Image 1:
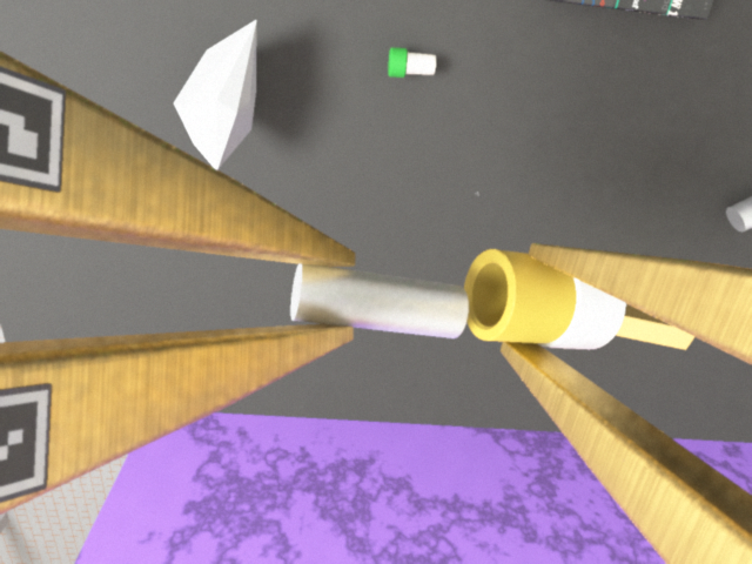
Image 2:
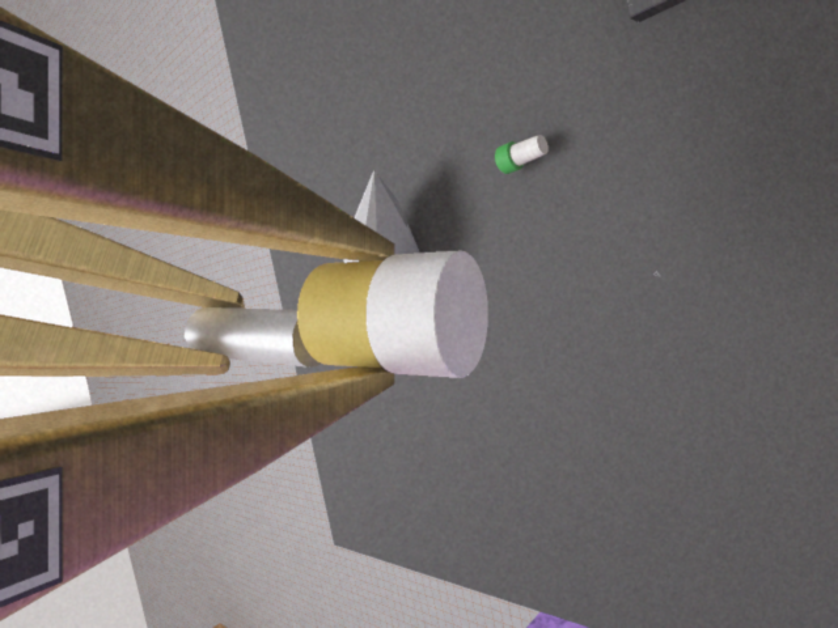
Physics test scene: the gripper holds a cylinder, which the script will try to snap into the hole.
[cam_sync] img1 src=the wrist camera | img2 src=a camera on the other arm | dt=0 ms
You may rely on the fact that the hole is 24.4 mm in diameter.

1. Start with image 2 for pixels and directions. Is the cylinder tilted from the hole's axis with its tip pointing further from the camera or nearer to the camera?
Nearer
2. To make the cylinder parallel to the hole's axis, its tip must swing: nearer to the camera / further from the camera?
Further
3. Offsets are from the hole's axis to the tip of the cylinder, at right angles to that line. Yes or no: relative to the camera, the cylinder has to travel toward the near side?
Yes
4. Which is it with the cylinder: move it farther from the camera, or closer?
Move it closer to the camera, 3 mm.
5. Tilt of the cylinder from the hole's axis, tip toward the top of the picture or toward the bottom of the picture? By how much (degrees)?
Down, 1°
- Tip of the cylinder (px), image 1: [455, 311]
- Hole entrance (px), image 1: [486, 294]
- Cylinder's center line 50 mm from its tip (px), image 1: [327, 295]
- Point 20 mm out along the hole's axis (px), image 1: [439, 290]
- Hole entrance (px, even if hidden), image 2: [331, 313]
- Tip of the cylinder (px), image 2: [313, 338]
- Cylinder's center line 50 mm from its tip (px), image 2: [223, 332]
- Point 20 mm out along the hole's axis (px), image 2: [286, 313]
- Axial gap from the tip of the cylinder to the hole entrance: 10 mm
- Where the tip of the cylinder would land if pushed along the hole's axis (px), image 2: [335, 339]
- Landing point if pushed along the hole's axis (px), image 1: [477, 313]
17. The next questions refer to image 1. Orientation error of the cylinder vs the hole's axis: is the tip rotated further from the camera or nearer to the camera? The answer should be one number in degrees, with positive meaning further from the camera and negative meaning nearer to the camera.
-4
